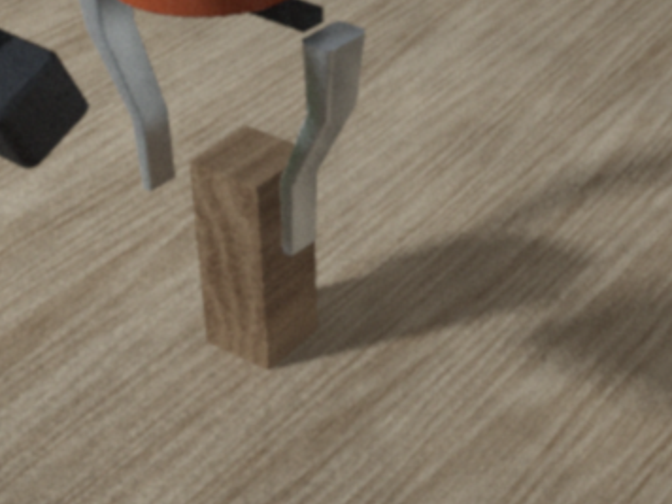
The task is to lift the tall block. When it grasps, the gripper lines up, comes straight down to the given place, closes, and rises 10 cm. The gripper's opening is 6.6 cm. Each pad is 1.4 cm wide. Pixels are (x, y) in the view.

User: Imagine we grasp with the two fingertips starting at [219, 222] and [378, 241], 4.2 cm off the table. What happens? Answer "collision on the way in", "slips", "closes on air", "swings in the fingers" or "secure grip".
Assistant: slips
